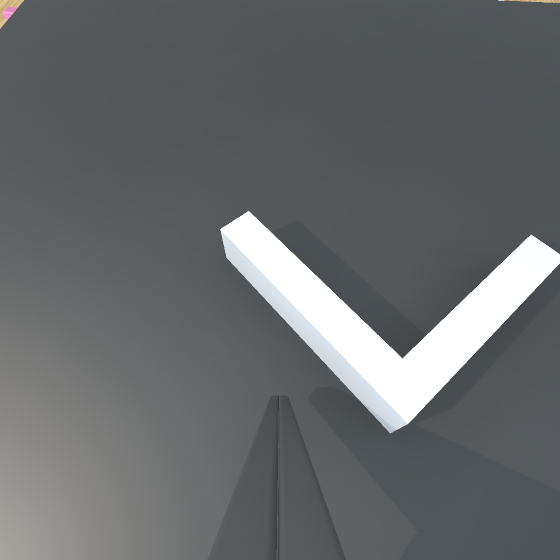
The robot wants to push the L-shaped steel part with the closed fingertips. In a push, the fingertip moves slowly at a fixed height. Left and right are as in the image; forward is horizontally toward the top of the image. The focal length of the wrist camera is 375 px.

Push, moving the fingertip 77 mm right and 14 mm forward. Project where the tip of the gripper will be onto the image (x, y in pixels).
(452, 367)

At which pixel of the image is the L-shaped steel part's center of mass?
(386, 314)

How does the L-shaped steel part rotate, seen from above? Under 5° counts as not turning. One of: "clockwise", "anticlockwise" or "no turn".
anticlockwise

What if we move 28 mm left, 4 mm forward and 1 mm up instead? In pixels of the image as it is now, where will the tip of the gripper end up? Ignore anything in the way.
(213, 390)

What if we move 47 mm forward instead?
(279, 300)

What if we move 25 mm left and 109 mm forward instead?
(235, 203)

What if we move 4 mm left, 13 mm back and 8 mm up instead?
(270, 430)

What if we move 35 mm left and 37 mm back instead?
(186, 502)

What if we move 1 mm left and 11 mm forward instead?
(276, 374)

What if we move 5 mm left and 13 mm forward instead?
(267, 369)
